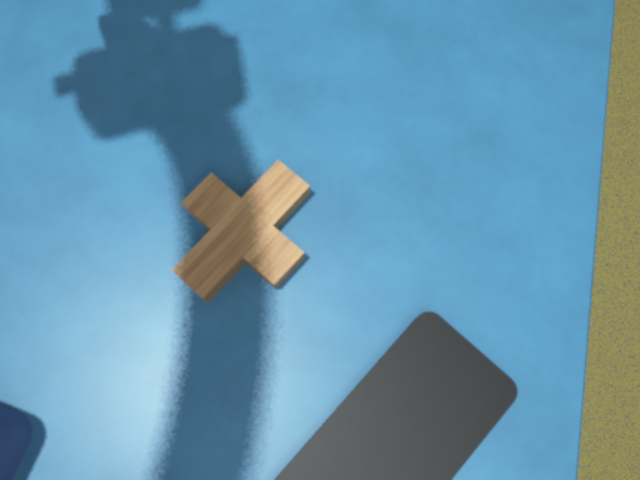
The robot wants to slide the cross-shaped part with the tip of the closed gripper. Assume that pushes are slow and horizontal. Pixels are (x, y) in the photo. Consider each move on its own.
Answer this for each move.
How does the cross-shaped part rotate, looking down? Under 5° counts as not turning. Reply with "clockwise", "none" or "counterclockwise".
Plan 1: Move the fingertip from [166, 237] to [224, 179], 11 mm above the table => clockwise
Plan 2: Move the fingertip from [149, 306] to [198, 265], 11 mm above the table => none
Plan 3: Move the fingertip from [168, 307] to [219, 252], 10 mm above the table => none
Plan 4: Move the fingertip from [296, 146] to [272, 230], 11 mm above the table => clockwise
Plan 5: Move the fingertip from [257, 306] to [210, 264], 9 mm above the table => clockwise
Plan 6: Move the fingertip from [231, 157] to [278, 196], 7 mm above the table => clockwise
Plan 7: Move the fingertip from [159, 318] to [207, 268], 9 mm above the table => none
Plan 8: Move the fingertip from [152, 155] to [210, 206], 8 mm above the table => none
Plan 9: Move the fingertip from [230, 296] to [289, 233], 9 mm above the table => counterclockwise
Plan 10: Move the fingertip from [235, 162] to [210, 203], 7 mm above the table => counterclockwise
